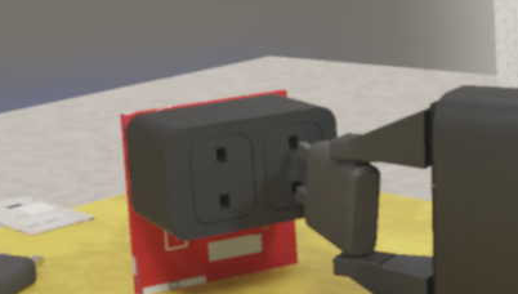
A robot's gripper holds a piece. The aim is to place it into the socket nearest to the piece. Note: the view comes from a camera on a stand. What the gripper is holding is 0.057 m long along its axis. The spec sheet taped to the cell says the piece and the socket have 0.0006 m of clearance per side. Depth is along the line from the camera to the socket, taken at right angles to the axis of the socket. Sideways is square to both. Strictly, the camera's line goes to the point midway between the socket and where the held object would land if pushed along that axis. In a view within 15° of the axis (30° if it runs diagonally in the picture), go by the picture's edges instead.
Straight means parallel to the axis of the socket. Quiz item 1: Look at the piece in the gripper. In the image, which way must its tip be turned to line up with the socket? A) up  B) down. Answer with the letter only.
B

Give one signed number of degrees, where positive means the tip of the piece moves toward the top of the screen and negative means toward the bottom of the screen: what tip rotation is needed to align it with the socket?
-7

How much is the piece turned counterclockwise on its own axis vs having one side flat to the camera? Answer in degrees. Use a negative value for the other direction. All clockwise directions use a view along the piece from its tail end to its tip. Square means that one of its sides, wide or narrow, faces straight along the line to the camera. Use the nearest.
36

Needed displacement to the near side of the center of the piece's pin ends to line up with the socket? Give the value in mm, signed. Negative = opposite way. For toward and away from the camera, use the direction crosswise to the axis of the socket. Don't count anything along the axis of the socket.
0

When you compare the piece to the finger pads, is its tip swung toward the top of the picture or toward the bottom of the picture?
up

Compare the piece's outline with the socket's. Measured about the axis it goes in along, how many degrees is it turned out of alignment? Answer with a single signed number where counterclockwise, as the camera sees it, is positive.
-2 degrees

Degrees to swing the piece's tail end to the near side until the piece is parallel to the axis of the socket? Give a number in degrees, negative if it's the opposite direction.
3

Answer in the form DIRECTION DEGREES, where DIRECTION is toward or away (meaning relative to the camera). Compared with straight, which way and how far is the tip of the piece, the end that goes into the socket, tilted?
toward 3

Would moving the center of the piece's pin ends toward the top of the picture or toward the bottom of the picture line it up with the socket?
up

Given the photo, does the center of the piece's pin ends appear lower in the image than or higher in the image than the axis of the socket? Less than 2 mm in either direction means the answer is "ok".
ok

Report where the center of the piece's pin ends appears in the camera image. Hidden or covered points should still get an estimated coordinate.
(300, 170)

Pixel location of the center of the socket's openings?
(295, 166)

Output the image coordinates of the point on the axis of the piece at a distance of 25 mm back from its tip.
(327, 188)

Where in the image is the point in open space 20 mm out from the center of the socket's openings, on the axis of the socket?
(316, 174)

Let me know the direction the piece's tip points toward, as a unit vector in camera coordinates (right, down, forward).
[-0.35, -0.22, 0.91]

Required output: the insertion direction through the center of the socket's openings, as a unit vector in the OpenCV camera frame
[-0.35, -0.08, 0.93]

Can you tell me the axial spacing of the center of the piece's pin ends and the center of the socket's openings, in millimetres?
6

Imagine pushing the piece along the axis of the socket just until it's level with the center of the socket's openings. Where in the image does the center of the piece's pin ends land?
(293, 168)

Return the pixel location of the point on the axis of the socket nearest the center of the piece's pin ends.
(301, 168)

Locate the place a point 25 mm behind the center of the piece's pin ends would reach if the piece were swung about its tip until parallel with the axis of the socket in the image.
(327, 181)
